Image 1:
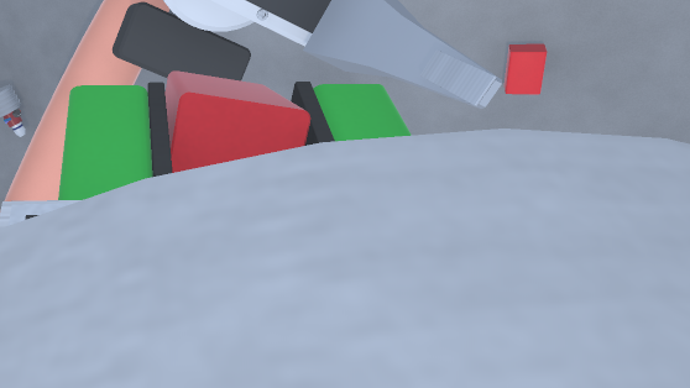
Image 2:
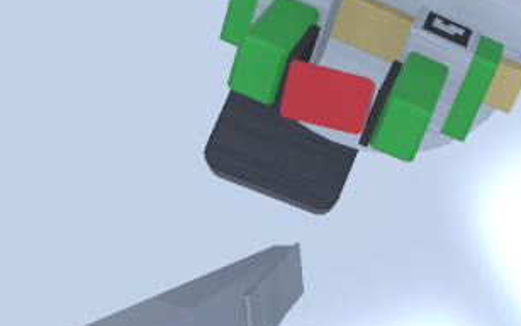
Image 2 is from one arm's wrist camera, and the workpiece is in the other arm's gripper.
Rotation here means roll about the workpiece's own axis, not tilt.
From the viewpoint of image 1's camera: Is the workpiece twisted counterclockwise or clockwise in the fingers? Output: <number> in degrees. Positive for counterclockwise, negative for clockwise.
-9
